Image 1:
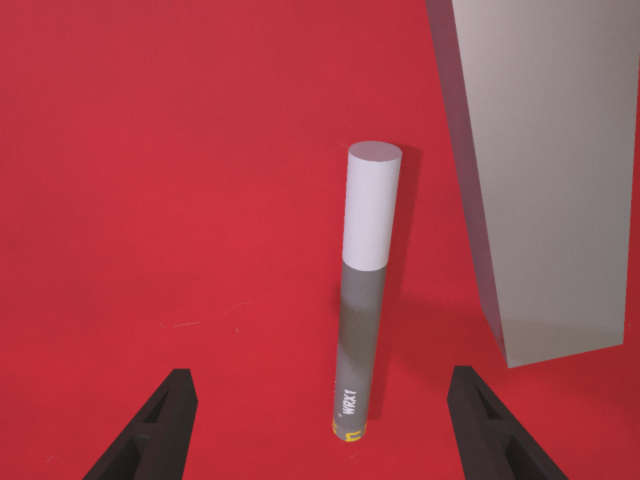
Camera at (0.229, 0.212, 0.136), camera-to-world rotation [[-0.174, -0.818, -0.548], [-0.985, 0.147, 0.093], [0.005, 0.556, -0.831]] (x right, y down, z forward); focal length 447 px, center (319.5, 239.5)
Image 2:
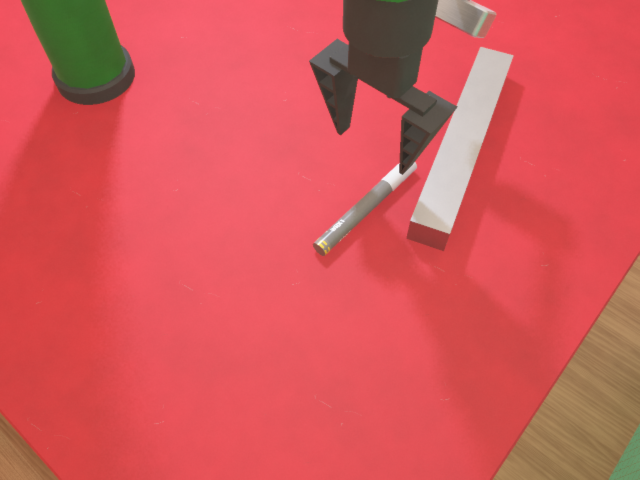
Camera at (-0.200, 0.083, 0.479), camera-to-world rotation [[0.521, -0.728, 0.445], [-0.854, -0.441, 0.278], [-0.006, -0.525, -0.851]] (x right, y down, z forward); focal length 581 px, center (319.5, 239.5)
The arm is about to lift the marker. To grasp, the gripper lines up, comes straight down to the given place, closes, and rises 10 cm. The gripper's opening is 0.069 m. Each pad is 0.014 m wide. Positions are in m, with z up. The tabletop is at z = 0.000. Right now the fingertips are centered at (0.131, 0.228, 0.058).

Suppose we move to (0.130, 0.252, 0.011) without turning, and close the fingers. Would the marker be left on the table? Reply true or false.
true

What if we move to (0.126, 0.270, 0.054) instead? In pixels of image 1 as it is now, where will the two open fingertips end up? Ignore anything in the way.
(65, 402) and (302, 399)

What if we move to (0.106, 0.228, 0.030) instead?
(235, 365) and (431, 363)

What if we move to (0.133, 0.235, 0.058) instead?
(167, 383) and (424, 380)

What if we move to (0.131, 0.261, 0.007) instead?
(143, 281) and (328, 279)
